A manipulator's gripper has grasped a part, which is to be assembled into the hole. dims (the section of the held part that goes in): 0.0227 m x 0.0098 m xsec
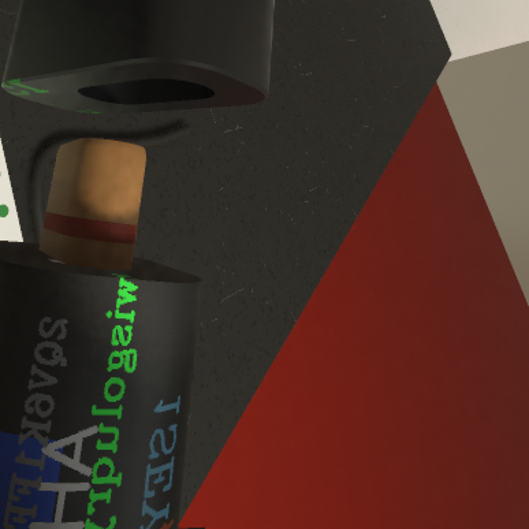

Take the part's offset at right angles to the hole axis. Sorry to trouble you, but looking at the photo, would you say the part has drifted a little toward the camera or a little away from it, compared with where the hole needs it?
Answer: away

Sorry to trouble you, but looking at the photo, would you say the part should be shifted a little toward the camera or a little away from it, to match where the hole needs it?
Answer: toward

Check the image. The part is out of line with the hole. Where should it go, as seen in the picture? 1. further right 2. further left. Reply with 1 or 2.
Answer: 1
